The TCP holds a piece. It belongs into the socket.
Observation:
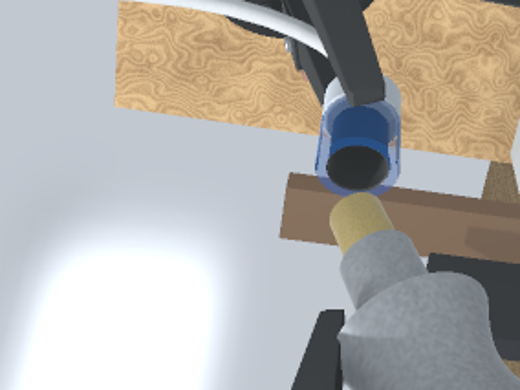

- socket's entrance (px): (357, 168)
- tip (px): (354, 212)
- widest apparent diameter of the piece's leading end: 53 px
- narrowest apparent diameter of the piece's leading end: 35 px
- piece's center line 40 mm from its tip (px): (432, 377)
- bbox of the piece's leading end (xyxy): [329, 192, 379, 232]
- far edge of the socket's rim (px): (356, 190)
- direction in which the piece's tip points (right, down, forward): [-0.38, -0.52, 0.76]
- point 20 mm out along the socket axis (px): (351, 242)
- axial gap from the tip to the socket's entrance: 1.08 cm
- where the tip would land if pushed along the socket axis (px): (357, 174)
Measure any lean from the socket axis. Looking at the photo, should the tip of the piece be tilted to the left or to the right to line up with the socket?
To the right.
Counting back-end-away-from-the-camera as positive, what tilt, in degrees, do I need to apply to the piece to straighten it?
3 degrees
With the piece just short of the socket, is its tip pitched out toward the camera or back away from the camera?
Back away from the camera
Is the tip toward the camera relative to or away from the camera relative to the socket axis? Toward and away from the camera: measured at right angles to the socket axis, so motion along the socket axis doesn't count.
away
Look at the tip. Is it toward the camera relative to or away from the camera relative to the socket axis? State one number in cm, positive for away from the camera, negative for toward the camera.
0.17
